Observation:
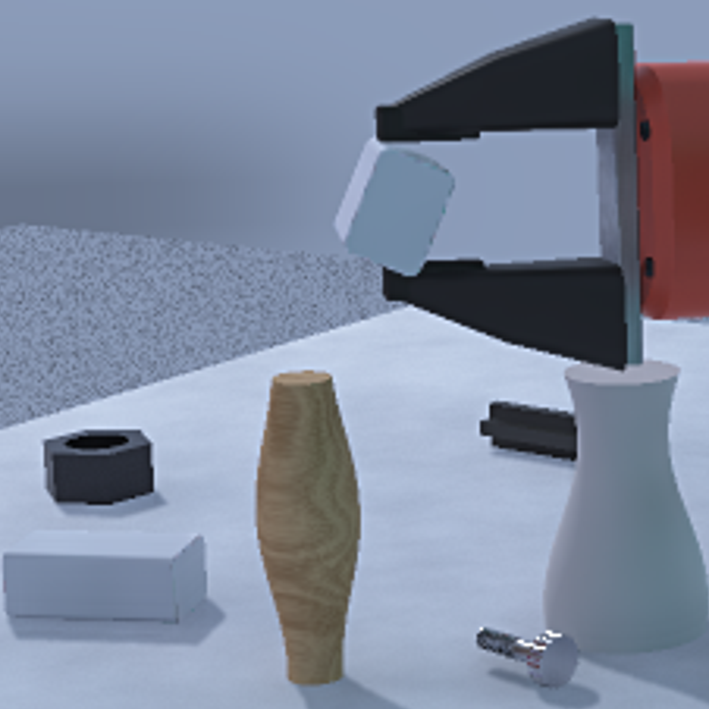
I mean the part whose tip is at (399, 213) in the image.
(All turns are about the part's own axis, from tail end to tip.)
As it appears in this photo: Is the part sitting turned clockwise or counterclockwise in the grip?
Clockwise
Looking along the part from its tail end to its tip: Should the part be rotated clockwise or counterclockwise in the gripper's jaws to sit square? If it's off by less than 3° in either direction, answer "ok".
Clockwise
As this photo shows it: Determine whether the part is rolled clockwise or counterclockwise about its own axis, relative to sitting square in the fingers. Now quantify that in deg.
Clockwise, 24°
